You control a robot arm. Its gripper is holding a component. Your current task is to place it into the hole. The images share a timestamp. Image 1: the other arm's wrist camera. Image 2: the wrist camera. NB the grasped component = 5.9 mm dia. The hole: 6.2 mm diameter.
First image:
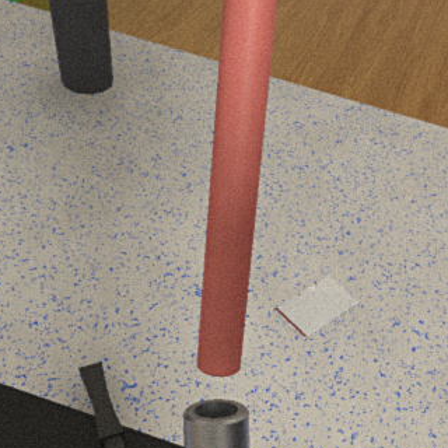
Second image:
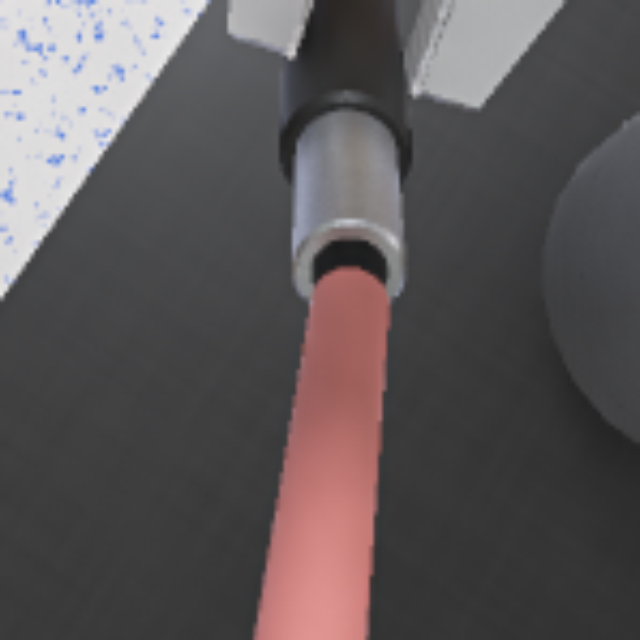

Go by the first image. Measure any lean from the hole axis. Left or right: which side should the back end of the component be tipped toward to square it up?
Left
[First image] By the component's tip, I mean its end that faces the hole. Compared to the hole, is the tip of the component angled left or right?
Left.
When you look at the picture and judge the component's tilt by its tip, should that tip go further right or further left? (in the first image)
The tip should go further right.
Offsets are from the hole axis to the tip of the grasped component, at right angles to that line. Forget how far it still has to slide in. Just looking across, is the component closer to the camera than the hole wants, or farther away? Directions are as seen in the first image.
closer
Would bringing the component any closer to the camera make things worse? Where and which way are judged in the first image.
Yes
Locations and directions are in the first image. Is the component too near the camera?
Yes
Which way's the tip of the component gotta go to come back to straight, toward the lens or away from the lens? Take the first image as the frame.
Toward
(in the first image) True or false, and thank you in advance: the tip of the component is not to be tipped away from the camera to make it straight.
True
